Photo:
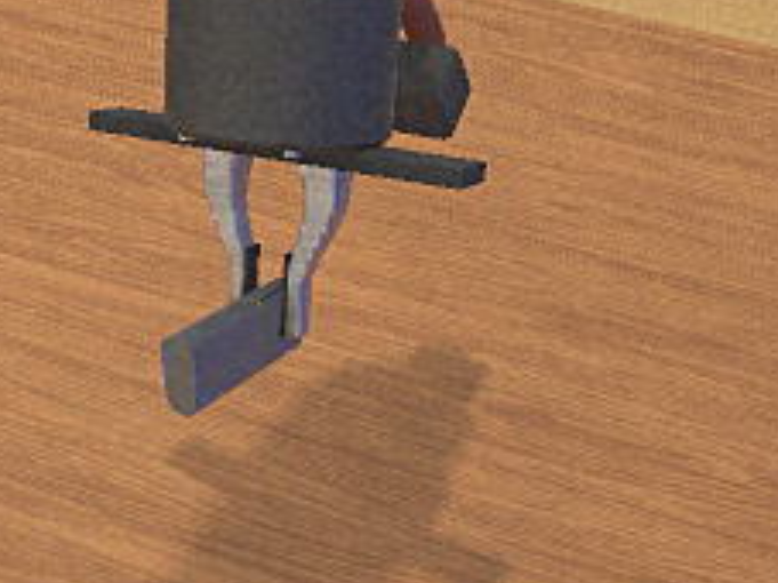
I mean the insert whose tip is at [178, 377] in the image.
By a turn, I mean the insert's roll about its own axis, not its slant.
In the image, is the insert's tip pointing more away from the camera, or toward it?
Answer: Toward
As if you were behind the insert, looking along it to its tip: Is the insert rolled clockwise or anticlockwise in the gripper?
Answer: Clockwise
